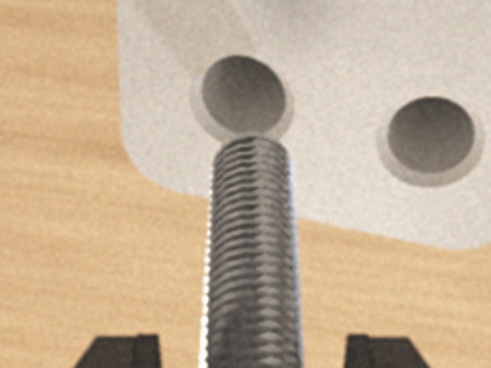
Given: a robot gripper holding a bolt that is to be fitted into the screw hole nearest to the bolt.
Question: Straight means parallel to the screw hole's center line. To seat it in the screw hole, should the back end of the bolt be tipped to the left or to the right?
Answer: left
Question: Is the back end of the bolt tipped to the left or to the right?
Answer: right
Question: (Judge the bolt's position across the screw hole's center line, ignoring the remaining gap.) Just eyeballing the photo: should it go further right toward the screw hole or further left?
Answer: It should go further left.
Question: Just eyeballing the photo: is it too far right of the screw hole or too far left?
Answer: It's too far right.
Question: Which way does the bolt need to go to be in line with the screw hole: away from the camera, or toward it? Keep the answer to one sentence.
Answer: It needs to go away from the camera.
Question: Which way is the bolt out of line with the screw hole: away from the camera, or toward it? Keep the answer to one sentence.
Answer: It is out of line toward the camera.
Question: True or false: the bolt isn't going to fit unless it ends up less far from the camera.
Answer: False
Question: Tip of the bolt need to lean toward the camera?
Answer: Yes
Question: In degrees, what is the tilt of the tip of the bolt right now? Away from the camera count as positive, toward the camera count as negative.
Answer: +7°
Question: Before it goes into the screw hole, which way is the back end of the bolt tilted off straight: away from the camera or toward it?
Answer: The back end is tilted 7° toward the camera.
